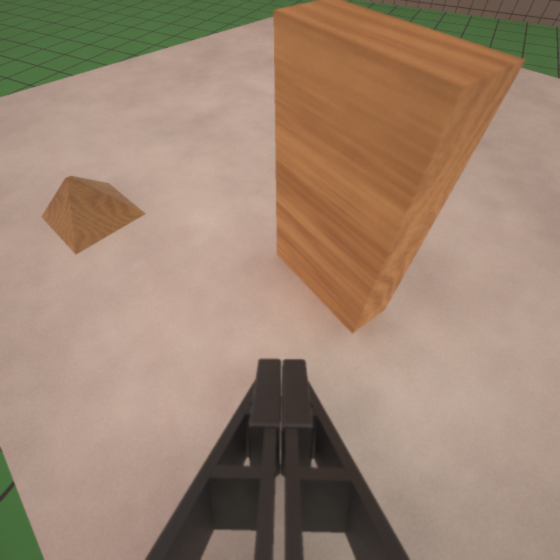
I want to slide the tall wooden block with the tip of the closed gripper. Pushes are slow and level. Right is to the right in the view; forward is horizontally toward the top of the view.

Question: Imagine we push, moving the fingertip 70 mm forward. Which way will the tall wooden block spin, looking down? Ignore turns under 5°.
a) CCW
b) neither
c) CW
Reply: c

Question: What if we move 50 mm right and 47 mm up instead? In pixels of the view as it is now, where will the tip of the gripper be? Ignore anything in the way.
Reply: [504, 315]

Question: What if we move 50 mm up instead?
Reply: [282, 308]

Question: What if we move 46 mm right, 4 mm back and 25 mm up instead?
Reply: [449, 366]
